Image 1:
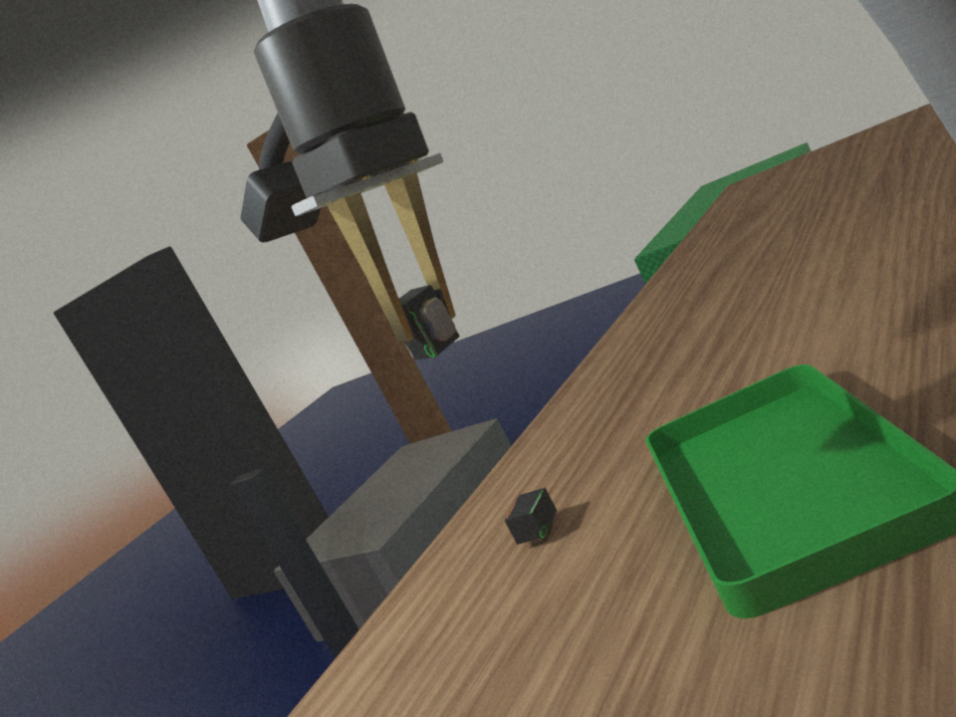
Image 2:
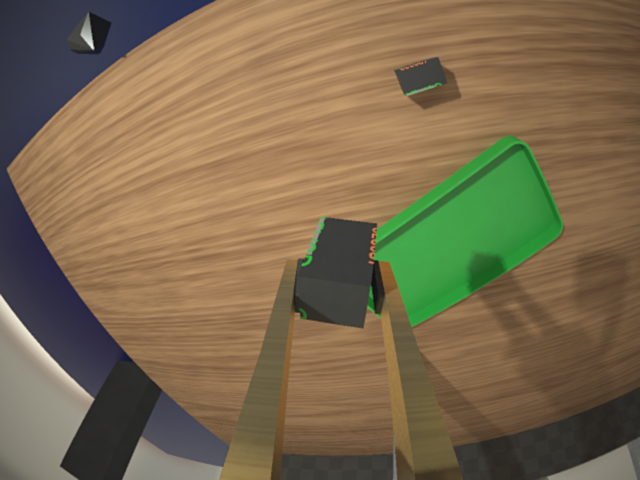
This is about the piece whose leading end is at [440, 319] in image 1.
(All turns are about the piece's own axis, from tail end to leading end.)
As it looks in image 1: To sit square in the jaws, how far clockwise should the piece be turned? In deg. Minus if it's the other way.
+10
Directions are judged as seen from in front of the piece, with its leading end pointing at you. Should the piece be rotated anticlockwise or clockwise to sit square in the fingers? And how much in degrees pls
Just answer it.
10 degrees clockwise
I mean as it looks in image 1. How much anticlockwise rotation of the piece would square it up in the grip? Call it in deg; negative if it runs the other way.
-10
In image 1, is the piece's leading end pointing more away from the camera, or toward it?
Toward
